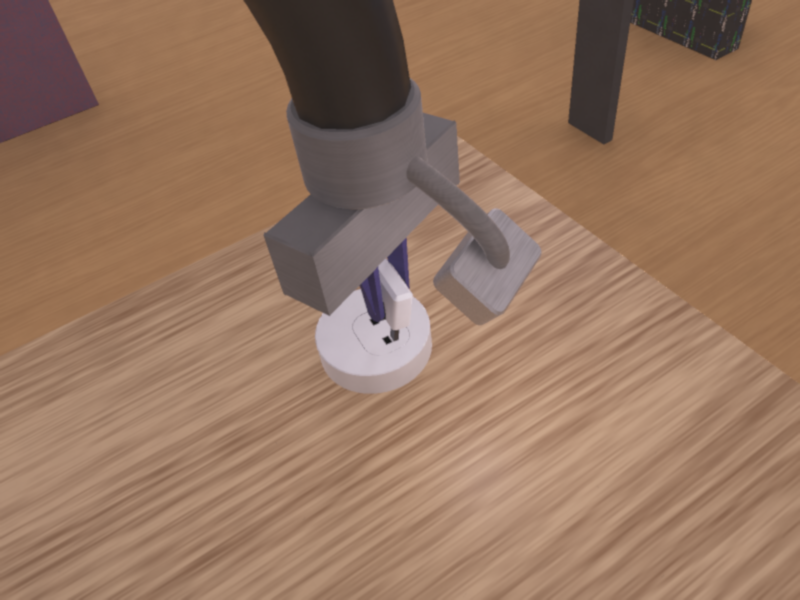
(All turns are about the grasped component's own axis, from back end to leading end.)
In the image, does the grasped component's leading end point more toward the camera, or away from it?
Away
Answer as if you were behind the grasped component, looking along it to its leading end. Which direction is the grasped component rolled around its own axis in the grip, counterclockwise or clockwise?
Clockwise
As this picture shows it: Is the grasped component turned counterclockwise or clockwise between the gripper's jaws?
Clockwise
